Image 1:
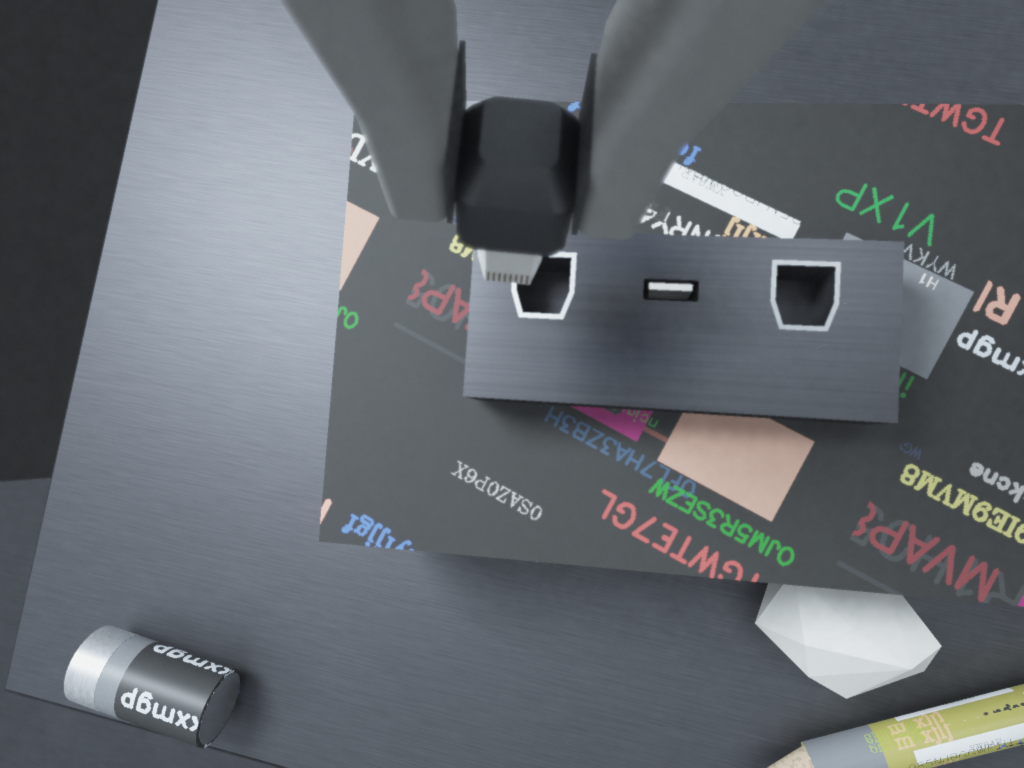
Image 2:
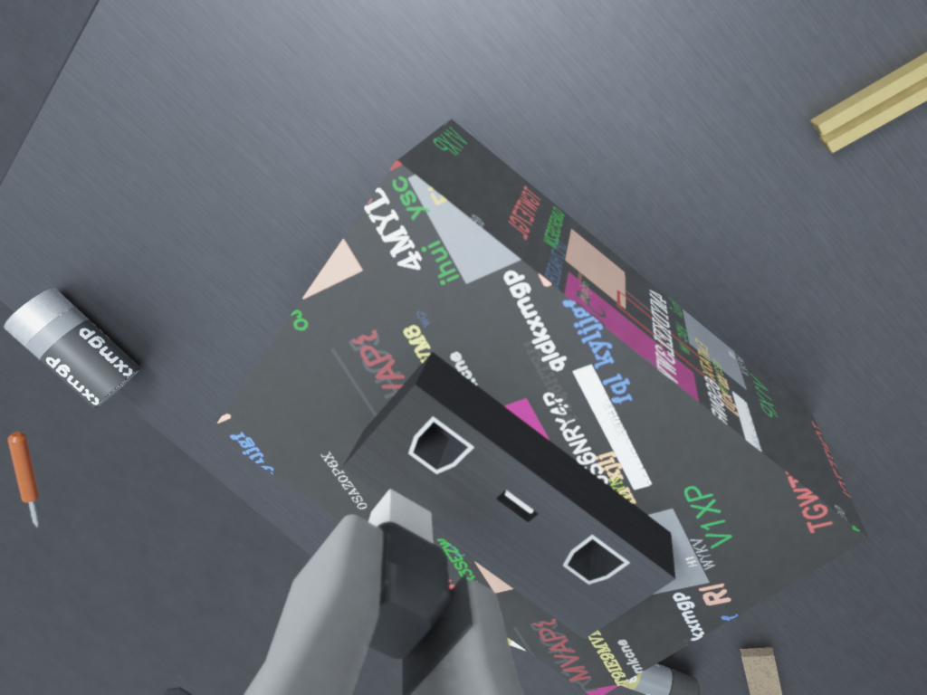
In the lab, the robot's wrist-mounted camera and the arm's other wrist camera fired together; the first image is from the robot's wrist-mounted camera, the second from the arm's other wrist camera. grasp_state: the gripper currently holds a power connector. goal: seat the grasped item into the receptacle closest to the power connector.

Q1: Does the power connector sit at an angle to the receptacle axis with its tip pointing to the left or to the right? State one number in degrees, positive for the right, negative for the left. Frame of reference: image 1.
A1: -10

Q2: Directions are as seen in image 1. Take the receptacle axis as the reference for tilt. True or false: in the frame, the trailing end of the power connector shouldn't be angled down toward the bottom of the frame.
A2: False

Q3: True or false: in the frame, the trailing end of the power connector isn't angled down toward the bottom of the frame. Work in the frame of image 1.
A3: True
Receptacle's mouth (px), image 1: (543, 284)
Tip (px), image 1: (509, 252)
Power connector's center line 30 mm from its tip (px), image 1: (518, 158)
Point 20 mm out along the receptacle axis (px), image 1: (534, 265)
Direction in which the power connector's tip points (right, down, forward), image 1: [-0.05, 0.31, 0.95]
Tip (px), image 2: (395, 518)
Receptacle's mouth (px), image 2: (437, 448)
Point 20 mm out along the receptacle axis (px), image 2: (420, 493)
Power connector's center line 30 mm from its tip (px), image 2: (394, 607)
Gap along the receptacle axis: 32.3 mm
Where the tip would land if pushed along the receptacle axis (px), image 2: (427, 442)
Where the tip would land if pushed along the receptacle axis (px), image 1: (528, 286)

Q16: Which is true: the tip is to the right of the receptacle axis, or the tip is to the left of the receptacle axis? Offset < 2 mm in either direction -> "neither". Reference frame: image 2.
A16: Left

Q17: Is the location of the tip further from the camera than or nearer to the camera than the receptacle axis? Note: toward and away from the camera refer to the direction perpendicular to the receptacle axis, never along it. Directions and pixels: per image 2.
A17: Nearer

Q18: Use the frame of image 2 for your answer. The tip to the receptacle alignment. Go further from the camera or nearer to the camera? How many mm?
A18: Further, 0.6 mm
